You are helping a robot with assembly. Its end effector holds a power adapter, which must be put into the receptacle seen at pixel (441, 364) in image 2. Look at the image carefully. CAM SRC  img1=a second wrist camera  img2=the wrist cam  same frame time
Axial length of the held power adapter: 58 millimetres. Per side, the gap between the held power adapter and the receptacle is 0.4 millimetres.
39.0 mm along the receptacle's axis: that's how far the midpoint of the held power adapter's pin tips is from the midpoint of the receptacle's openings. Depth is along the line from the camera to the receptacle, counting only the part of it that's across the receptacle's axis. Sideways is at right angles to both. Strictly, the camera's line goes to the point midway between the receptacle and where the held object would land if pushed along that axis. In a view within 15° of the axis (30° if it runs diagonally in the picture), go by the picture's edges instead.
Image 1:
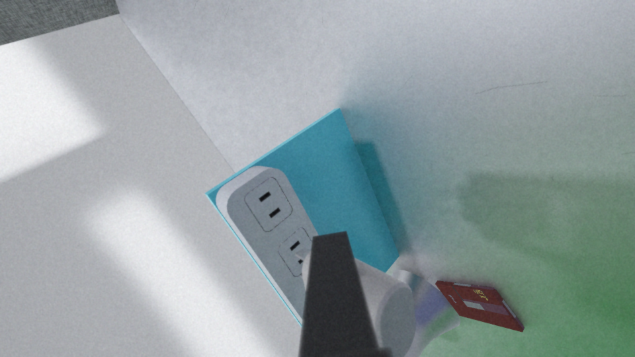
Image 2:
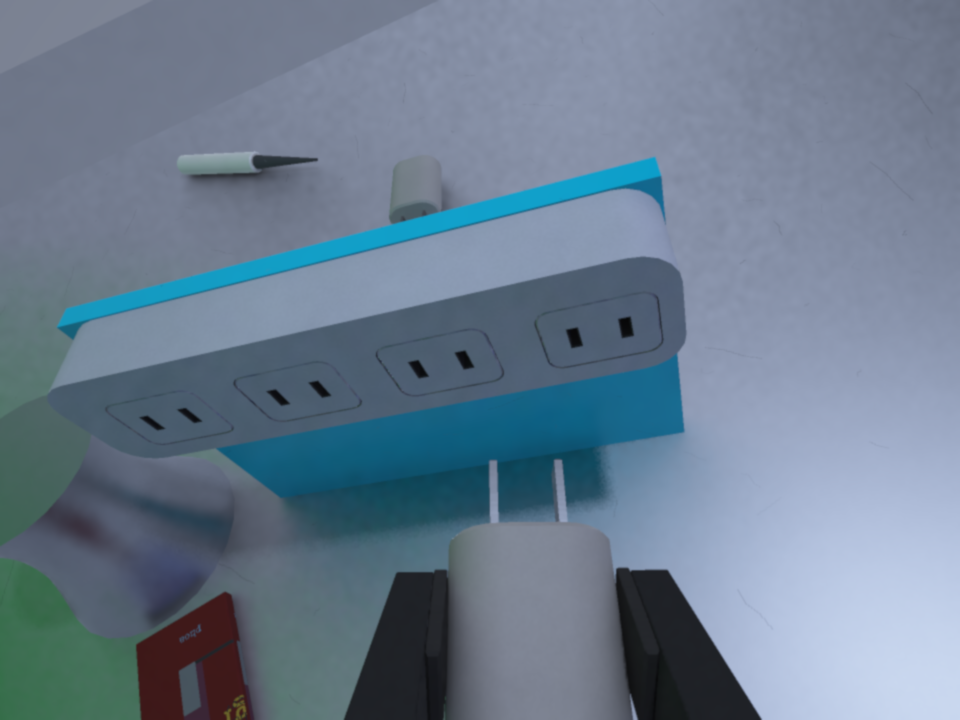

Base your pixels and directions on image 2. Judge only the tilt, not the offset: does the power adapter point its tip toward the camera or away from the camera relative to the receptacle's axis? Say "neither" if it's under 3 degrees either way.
neither
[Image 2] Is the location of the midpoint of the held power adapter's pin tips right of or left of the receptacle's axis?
right
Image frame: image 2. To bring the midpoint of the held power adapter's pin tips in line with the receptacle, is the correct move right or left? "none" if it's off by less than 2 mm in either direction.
left
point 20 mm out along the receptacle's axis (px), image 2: (440, 431)
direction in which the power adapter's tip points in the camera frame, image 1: [-0.60, -0.11, 0.79]
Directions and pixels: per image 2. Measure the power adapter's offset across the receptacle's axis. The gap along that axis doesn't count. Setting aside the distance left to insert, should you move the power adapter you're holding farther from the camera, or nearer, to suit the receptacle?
Farther
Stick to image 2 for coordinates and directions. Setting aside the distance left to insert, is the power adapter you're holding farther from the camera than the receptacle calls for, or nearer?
Nearer
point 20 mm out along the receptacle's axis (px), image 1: (316, 263)
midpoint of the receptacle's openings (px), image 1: (299, 252)
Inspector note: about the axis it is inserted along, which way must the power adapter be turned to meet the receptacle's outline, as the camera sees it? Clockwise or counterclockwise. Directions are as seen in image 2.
counterclockwise
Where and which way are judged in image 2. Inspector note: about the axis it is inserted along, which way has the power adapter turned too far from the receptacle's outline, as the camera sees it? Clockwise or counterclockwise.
clockwise
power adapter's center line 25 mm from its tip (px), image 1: (334, 283)
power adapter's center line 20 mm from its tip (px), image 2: (530, 566)
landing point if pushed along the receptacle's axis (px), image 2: (513, 318)
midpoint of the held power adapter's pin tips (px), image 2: (524, 465)
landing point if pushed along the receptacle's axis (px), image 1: (269, 239)
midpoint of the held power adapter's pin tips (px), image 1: (302, 262)
